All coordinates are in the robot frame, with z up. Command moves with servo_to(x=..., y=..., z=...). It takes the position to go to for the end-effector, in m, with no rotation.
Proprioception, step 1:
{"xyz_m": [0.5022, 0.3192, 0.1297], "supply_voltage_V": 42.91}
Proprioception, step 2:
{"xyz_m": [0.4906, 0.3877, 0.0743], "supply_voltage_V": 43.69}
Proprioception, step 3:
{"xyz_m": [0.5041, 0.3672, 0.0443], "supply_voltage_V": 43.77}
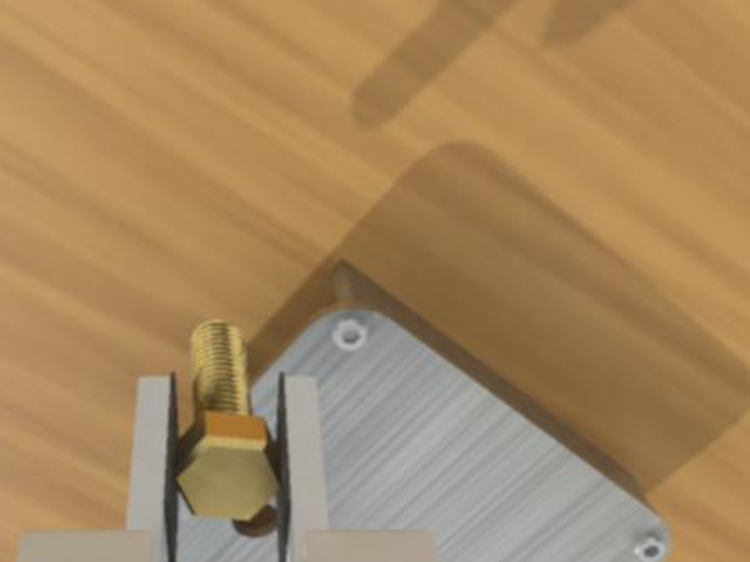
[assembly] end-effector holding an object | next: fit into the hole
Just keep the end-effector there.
servo_to(x=0.5041, y=0.3672, z=0.0443)
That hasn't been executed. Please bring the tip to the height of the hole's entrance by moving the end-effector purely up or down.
servo_to(x=0.5041, y=0.3672, z=0.0374)
